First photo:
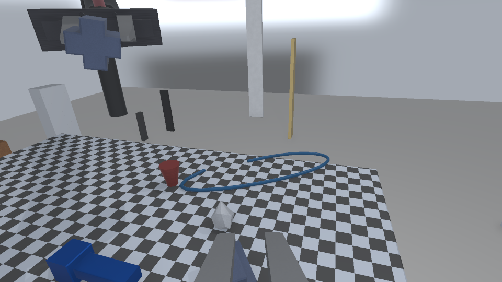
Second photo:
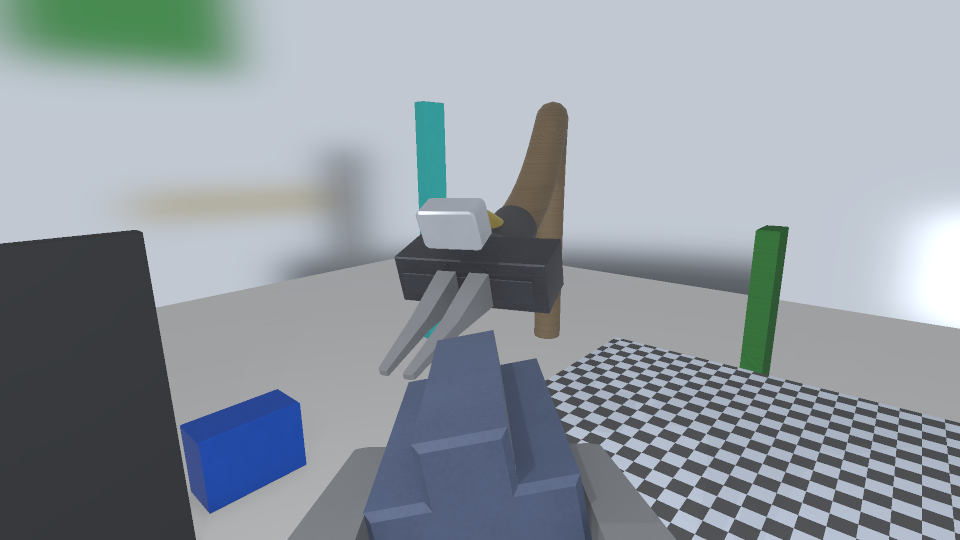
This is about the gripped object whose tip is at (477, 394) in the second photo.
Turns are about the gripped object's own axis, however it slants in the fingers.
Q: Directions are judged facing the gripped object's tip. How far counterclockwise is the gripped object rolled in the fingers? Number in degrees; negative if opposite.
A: -10
